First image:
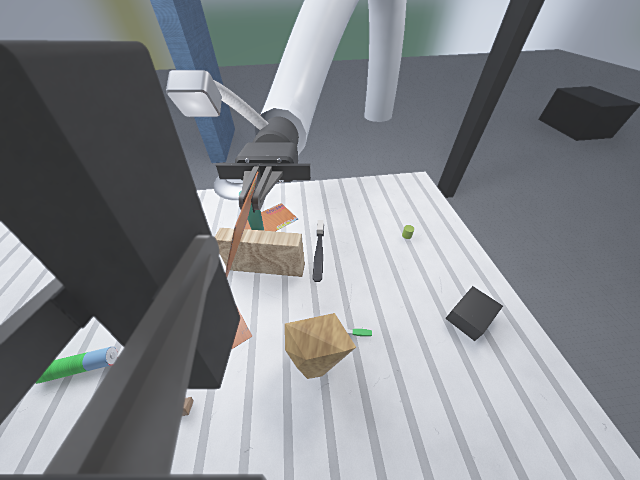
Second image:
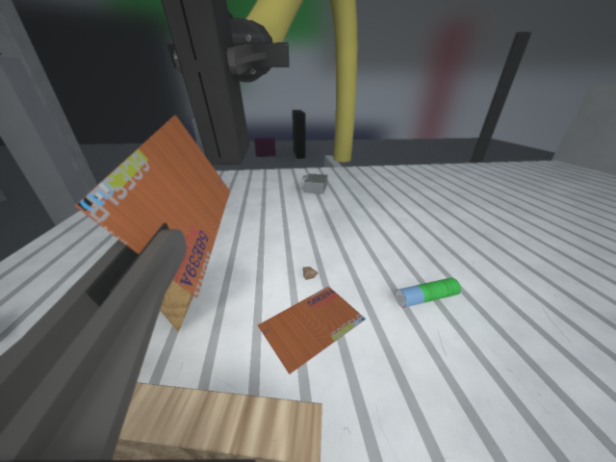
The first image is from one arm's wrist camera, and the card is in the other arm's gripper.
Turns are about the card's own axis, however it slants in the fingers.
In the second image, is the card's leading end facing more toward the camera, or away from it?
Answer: Away
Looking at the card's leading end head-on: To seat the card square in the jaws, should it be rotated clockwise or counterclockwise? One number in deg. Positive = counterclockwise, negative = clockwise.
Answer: 20
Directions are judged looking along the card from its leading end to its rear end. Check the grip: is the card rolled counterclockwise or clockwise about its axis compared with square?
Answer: Clockwise
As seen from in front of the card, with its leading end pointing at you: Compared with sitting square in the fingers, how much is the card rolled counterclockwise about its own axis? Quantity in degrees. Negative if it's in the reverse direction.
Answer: -20
